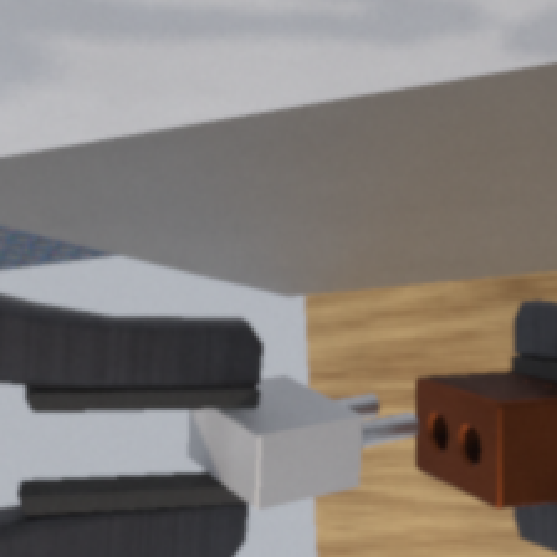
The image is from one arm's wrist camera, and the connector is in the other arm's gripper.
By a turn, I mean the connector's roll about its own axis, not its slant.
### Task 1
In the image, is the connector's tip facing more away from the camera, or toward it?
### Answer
Away
